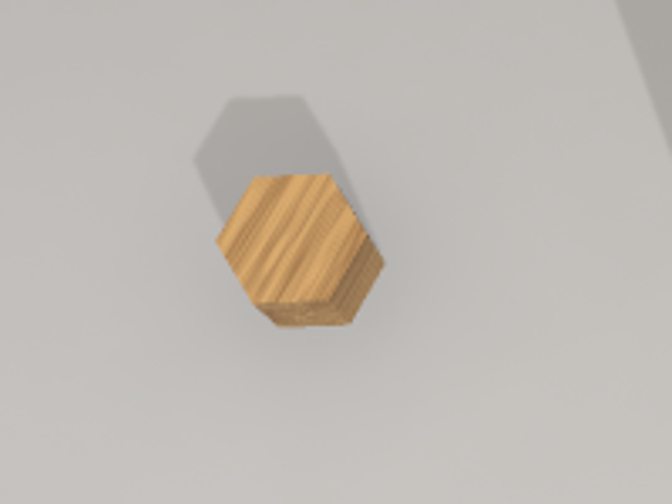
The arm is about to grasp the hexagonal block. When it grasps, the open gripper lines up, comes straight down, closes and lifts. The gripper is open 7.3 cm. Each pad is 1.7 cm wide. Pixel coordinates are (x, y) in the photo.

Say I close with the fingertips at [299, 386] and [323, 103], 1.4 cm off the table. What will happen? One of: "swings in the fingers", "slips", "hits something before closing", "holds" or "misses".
holds
